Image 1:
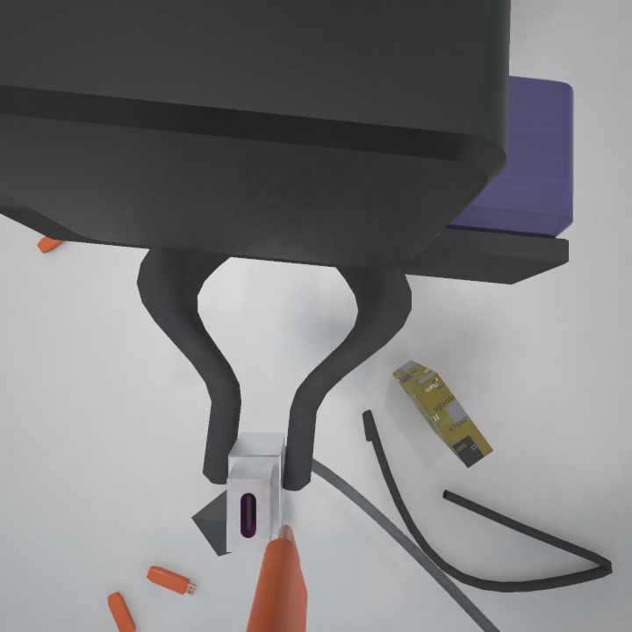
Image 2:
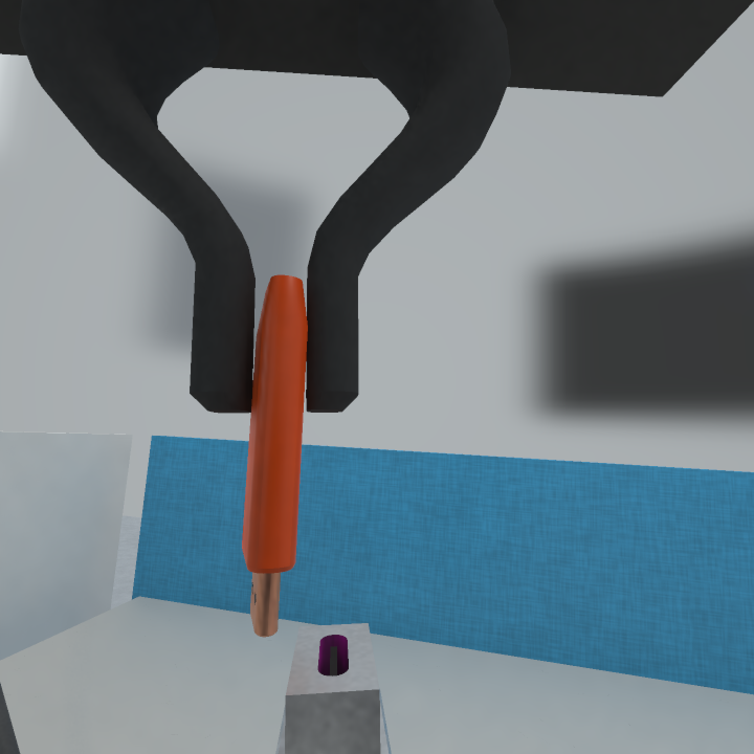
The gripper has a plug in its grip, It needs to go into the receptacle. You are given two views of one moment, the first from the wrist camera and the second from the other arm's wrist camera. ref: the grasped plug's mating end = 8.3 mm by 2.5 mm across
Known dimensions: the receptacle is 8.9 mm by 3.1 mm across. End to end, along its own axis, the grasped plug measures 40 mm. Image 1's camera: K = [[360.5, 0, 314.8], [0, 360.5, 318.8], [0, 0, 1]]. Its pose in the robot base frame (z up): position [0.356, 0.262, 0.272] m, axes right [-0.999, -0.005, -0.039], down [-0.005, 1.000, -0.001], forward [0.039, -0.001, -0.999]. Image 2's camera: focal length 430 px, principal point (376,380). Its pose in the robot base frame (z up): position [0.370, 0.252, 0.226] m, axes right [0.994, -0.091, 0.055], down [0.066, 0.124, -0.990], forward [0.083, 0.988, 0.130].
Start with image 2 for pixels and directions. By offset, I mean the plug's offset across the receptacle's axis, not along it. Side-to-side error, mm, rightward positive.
-7.7 mm
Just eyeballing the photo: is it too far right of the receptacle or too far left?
It's too far left.
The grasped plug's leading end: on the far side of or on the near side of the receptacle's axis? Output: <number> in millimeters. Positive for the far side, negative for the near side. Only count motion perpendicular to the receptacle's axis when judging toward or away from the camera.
5.6
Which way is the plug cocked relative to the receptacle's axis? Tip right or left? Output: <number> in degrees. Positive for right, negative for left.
-2.3
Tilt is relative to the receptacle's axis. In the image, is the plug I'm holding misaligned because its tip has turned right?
No
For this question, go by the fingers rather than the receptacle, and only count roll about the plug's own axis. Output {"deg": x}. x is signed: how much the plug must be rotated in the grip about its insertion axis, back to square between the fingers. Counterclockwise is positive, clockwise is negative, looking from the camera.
{"deg": -15.4}
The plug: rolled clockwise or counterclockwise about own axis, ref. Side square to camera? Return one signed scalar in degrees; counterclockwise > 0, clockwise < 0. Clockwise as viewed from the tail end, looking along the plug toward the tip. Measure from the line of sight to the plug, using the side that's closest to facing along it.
7.4
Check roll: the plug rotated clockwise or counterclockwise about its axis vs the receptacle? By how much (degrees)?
counterclockwise, 15.4°
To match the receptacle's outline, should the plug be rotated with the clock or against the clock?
with
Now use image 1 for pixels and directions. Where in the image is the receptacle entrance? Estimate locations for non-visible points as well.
(248,515)
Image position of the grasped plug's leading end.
(289,545)
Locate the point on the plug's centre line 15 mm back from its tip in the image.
(281,609)
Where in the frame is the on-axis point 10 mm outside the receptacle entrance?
(238,548)
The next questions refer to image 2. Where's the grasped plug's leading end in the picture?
(263,622)
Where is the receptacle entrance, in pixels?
(333,653)
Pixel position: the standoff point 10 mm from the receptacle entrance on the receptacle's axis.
(333,554)
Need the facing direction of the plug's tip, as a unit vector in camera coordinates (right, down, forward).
[-0.03, 0.99, -0.14]
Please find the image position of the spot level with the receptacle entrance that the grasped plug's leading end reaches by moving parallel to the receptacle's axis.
(262,636)
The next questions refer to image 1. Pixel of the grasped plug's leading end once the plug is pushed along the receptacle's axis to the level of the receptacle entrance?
(290,540)
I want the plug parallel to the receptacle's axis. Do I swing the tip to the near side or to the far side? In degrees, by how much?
far side, 0.5°
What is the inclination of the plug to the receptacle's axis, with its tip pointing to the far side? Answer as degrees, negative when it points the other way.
-0.5
